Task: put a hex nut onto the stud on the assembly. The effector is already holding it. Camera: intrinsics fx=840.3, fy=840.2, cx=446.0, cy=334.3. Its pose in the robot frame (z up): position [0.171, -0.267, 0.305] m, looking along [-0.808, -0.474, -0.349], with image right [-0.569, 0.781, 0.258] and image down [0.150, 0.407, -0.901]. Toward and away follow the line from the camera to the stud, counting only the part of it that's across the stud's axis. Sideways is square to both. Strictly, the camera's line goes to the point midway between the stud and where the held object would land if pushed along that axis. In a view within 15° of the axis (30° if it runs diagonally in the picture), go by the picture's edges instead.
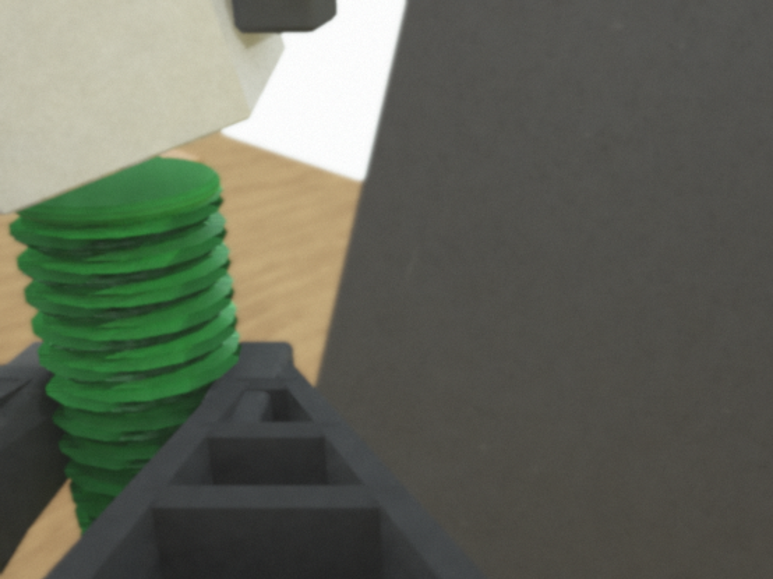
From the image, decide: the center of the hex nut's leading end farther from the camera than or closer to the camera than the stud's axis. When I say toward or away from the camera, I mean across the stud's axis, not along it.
closer
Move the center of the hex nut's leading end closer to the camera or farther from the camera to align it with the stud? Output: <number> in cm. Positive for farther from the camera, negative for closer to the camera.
0.4
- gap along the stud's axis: 0.6 cm
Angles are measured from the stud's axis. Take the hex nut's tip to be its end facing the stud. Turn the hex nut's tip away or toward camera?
toward
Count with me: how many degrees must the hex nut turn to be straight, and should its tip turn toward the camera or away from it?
3 degrees, toward the camera.
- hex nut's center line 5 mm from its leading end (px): (69, 66)
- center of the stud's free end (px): (114, 178)
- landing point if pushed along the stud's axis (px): (107, 190)
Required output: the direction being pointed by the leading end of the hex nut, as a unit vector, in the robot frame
[-0.44, 0.24, -0.86]
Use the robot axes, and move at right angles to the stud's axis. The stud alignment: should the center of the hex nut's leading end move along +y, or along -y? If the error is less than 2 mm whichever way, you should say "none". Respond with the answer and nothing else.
-y
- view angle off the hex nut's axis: 77 degrees
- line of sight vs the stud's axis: 76 degrees
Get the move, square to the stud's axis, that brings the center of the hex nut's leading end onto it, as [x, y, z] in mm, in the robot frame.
[-2.8, -3.1, 0.1]
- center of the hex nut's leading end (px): (95, 122)
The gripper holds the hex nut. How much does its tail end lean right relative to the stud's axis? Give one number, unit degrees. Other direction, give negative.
-15
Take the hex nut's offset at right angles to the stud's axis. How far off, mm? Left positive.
1 mm
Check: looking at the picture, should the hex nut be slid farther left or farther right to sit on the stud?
Farther right
